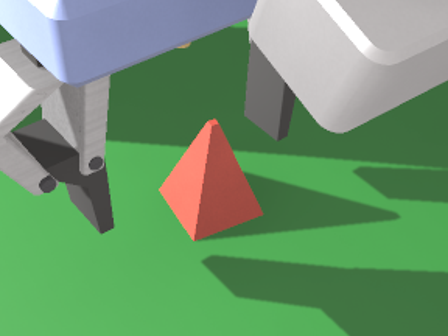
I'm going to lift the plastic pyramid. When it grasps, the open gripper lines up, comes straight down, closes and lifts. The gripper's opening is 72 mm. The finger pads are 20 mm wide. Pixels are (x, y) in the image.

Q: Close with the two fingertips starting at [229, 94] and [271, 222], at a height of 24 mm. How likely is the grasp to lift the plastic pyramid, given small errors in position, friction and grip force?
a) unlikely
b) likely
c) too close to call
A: c
